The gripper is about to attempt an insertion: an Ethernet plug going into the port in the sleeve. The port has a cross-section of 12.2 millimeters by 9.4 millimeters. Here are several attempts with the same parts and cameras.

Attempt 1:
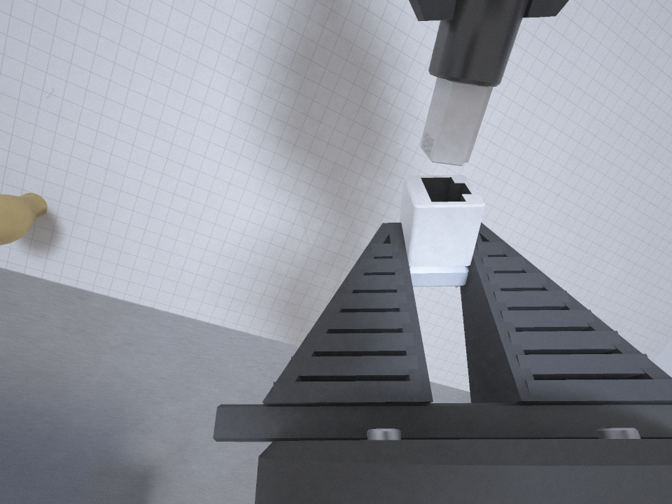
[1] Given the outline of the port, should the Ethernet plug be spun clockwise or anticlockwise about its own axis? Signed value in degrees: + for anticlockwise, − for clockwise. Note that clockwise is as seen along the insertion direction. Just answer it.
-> 0.0

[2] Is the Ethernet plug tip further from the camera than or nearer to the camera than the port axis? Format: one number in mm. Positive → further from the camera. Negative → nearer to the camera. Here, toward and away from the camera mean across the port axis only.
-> 0.4
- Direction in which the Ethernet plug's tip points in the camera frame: [-0.13, 0.85, 0.51]

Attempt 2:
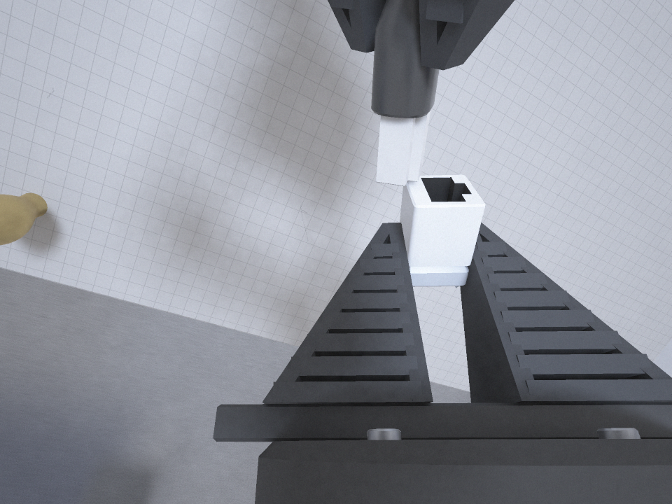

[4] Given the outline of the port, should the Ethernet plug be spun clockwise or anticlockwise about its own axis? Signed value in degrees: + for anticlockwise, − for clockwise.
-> 20.2

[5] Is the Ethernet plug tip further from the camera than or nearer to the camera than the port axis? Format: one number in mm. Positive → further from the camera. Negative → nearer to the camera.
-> 3.2
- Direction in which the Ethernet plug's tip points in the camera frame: [0.01, 0.81, 0.58]

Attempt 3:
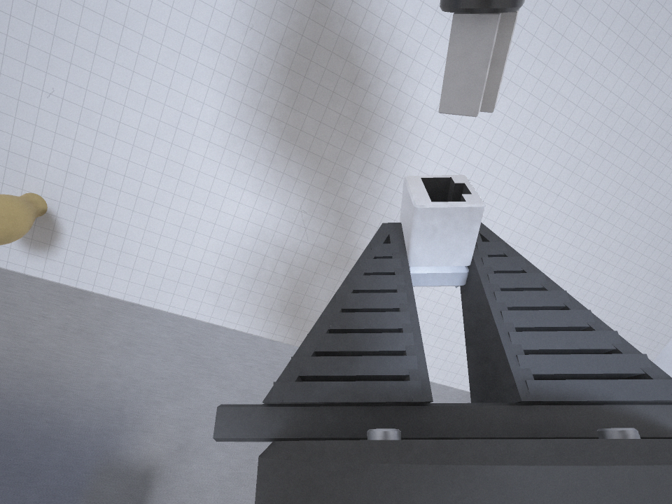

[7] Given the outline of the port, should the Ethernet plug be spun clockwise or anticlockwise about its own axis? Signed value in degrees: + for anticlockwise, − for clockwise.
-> 24.8

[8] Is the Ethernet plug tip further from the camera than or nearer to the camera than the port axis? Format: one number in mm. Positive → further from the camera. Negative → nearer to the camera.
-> -3.9
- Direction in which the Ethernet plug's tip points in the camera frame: [0.03, 0.79, 0.62]

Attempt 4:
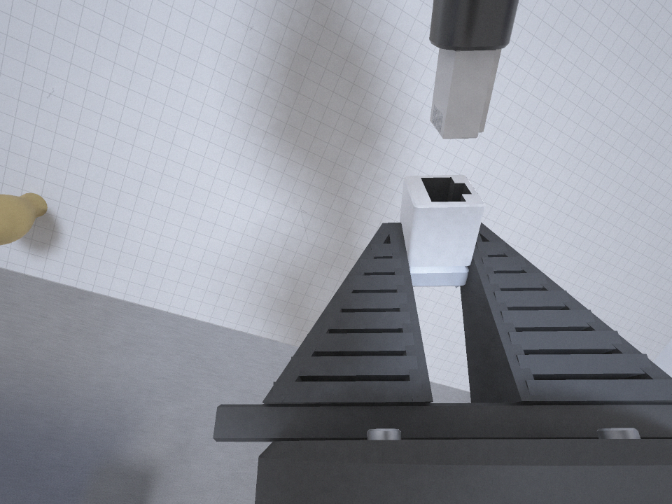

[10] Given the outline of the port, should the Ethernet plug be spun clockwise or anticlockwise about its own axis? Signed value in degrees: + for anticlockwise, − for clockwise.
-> 0.0

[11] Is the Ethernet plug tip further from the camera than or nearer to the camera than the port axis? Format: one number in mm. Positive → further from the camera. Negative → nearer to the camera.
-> 0.0
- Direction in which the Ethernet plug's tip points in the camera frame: [0.03, 0.81, 0.59]
